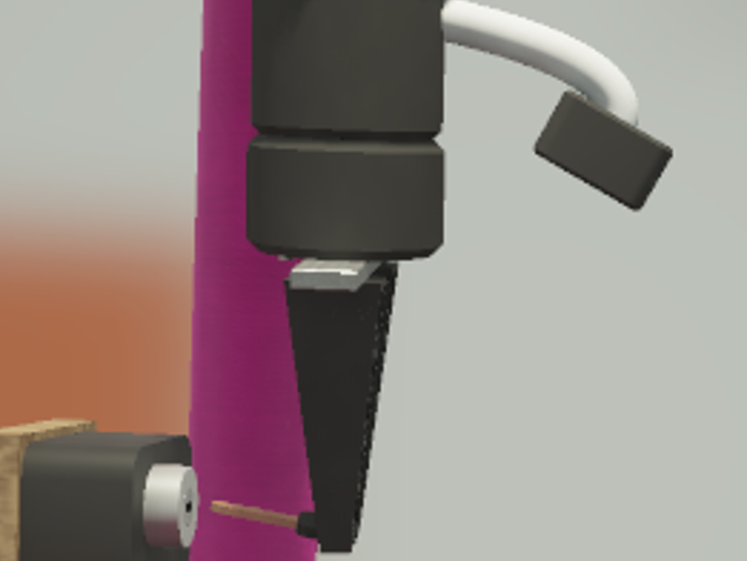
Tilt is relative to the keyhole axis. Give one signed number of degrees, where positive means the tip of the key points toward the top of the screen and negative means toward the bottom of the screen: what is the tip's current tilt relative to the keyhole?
9
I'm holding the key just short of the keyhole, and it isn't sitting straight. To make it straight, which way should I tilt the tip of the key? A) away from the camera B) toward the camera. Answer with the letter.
A
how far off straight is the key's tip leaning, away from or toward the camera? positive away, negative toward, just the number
-9°
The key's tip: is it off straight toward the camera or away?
Toward, by 9°.
